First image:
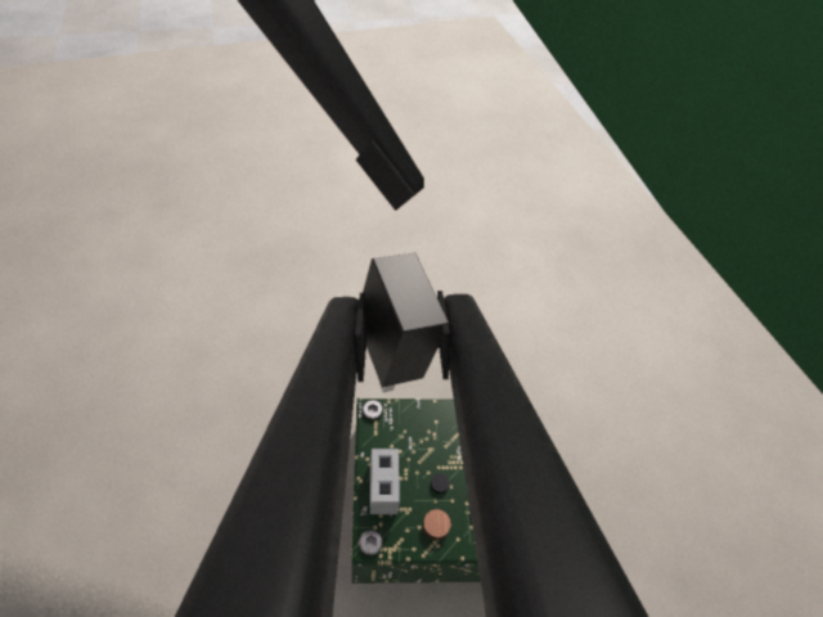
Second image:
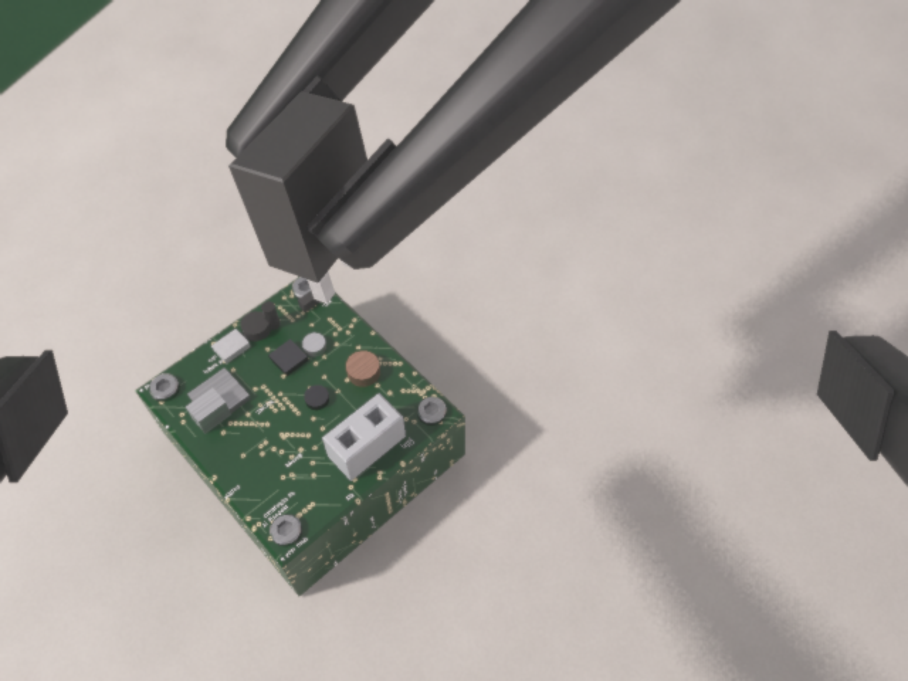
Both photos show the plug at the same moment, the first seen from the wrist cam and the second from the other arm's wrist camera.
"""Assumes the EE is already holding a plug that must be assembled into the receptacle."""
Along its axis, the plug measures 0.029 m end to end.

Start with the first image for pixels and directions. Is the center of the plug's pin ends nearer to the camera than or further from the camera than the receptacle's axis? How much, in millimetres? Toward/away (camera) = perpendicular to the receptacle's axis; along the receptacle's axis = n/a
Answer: 0.0 mm

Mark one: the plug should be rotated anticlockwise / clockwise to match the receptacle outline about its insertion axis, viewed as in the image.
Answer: clockwise

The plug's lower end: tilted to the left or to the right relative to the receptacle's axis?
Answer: left

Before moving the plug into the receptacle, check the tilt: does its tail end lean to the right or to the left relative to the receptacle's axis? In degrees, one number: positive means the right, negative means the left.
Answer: 9

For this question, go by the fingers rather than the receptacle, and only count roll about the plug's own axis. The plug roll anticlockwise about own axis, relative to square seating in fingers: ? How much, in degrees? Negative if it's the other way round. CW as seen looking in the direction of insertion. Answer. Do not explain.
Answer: 19

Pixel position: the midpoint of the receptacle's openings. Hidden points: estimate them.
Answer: (385, 474)

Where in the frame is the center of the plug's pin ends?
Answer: (380, 371)

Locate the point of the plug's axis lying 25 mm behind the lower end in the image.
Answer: (405, 302)

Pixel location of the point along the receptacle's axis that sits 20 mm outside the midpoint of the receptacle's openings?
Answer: (388, 446)

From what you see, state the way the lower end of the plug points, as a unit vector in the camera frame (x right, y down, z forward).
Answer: [-0.22, 0.61, 0.76]

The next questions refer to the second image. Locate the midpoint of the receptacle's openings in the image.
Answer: (362, 426)

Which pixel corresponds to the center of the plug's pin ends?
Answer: (338, 278)

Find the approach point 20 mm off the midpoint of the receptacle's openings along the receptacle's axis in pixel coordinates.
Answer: (352, 381)

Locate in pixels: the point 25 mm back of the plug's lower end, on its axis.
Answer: (299, 155)

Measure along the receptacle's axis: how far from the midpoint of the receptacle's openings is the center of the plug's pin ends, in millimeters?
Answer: 58.3 mm

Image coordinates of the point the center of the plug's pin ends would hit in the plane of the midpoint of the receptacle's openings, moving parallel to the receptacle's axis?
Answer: (372, 438)

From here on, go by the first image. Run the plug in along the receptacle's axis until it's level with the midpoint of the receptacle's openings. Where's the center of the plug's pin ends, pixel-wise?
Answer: (373, 473)
